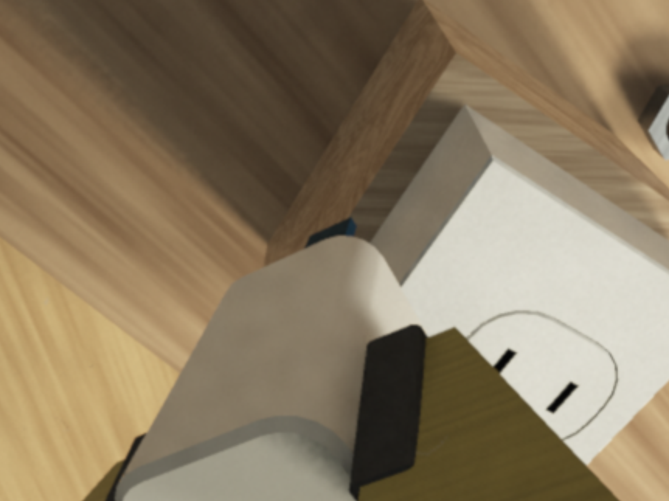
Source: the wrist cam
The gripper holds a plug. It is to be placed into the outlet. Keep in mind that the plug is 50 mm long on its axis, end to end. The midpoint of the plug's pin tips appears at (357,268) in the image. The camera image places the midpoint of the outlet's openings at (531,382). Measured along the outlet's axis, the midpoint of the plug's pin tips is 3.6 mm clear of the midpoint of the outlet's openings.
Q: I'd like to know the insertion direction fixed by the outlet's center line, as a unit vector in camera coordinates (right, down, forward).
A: [-0.11, -0.52, 0.85]

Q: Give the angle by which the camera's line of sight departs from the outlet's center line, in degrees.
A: 39°

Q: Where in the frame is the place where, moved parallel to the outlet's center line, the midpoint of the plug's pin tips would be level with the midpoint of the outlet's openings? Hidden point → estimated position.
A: (356,256)

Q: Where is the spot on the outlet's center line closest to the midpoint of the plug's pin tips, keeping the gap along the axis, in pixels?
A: (536,395)

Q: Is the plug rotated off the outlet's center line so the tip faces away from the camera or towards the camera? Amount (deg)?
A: away, 2°

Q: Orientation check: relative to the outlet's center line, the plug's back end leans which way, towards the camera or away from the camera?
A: towards

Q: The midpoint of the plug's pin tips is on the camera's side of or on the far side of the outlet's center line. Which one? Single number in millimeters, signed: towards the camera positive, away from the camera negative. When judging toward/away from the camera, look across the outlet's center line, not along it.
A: 29

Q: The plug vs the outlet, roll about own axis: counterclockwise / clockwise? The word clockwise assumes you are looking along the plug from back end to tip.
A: clockwise

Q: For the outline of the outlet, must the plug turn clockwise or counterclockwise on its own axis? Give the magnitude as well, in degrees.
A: counterclockwise, 30°
